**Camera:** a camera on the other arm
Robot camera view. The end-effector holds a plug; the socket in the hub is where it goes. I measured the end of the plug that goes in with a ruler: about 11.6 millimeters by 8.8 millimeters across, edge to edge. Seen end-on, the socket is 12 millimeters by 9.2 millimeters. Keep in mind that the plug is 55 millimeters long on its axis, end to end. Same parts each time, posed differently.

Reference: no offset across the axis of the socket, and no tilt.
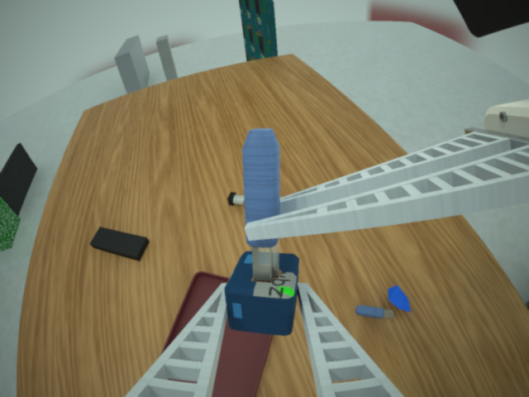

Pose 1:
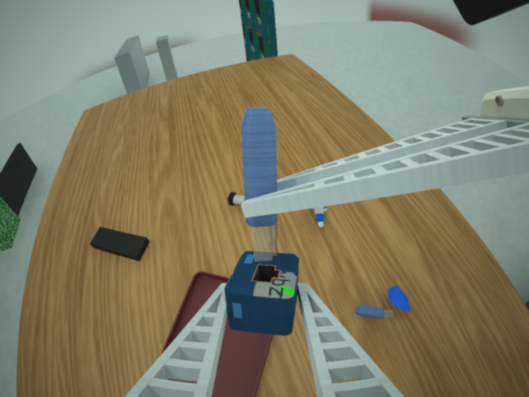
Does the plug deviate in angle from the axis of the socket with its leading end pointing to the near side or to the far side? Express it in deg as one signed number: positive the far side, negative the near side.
2
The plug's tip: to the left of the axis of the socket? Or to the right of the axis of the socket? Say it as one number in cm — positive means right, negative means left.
-0.1
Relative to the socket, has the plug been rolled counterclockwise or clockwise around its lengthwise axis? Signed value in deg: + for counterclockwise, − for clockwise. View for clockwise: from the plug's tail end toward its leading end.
15
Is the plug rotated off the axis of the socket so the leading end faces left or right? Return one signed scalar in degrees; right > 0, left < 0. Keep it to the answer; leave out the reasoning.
1
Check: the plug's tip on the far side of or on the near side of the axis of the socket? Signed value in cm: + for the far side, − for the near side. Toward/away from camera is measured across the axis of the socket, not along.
0.2
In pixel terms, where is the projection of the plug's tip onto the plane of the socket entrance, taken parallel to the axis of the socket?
[262, 269]
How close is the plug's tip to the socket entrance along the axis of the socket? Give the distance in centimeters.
0.8 cm

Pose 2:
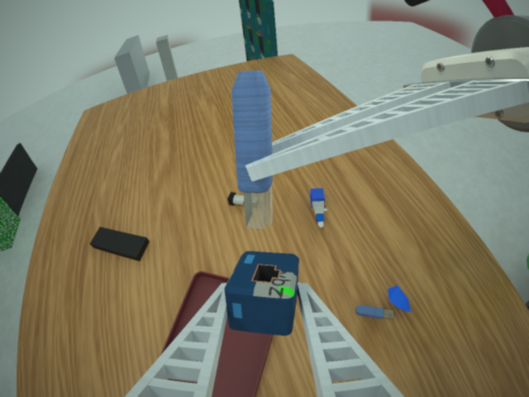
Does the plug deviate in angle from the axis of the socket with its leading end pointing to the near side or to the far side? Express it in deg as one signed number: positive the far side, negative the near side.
7
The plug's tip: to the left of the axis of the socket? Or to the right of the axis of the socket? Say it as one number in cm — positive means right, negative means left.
-0.2
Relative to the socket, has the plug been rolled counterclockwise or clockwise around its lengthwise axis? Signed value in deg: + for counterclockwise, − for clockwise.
0
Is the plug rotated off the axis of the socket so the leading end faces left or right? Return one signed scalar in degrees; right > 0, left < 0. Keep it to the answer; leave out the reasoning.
1
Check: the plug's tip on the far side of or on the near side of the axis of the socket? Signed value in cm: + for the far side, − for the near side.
0.5
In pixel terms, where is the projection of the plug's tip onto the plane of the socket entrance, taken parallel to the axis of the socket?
[259, 266]
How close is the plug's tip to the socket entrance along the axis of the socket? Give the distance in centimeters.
2.0 cm

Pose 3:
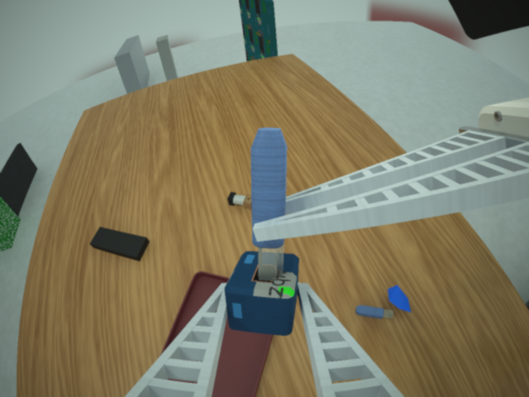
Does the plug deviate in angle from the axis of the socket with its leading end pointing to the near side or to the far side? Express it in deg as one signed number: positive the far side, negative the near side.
2
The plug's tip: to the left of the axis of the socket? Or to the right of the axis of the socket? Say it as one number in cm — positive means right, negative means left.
0.2
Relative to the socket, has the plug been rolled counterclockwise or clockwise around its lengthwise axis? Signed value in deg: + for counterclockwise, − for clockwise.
4
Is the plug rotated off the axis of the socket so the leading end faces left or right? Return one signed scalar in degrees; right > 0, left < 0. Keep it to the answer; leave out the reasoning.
-1
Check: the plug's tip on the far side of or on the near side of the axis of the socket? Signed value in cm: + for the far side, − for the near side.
0.0
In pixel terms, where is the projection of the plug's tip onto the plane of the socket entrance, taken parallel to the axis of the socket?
[268, 273]
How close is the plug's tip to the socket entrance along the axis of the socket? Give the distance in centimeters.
0.0 cm

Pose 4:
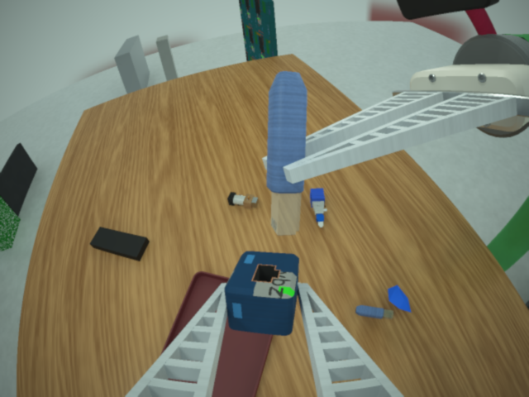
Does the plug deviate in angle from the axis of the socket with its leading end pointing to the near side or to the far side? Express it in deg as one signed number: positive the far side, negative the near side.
-5
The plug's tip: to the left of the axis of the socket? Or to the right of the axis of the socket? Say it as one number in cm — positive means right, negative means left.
0.7
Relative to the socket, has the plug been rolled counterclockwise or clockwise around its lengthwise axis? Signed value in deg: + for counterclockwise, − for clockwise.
20
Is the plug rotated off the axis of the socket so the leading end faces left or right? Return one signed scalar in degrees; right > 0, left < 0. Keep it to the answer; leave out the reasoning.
-2
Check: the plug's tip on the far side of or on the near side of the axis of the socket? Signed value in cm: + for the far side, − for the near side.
-0.1
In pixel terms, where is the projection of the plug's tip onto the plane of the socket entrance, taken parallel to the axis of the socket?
[282, 274]
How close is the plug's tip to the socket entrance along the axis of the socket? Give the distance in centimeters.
1.9 cm

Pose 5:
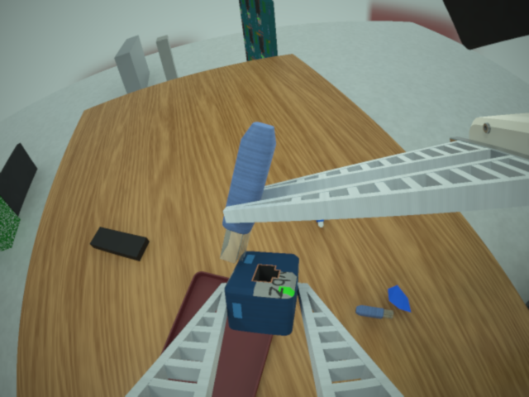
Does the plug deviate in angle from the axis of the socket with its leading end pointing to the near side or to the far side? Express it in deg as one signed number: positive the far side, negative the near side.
7
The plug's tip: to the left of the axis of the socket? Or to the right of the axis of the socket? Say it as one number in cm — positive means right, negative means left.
-1.3
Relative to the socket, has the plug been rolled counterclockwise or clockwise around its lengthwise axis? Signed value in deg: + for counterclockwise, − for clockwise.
0
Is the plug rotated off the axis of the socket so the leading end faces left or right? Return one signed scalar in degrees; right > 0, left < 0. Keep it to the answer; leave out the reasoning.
-15
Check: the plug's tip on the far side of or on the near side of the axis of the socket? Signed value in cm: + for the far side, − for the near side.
1.0
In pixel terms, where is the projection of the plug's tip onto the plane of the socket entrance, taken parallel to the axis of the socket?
[231, 261]
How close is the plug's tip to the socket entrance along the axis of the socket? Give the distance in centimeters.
0.4 cm

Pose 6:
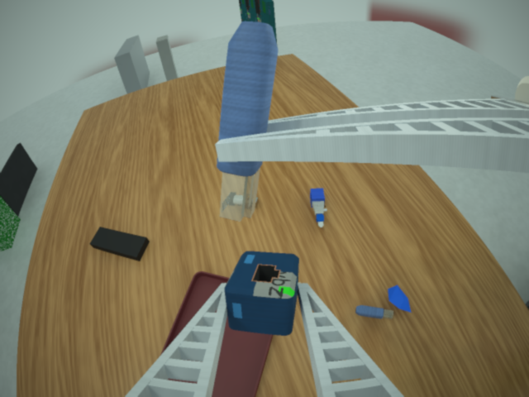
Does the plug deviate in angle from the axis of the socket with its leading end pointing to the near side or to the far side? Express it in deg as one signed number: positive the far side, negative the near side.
10
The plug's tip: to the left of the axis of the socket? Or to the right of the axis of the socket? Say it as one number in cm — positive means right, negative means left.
-0.9
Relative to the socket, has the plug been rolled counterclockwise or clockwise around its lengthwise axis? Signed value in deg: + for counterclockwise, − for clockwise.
-2
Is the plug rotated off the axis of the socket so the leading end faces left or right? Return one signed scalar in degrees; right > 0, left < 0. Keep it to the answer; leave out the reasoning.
-8
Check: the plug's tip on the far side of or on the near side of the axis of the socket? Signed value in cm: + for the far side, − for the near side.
-1.2
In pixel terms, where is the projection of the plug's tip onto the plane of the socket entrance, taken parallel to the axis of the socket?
[241, 291]
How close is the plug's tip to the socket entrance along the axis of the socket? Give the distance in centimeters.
3.1 cm

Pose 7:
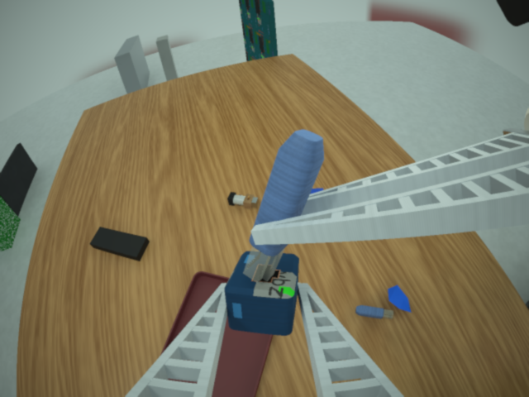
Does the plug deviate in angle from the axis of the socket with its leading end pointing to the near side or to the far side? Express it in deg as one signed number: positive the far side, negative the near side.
14
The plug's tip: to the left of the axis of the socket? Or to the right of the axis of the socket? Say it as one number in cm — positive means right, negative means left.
-0.2
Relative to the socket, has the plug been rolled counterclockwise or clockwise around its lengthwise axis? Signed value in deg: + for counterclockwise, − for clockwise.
-20
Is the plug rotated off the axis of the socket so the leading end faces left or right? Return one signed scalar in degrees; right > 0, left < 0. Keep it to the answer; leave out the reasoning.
-16
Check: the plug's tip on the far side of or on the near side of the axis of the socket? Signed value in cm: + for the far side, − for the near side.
-0.3
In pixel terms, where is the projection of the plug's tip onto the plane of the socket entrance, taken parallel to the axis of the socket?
[258, 277]
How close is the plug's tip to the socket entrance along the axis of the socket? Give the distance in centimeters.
0.3 cm
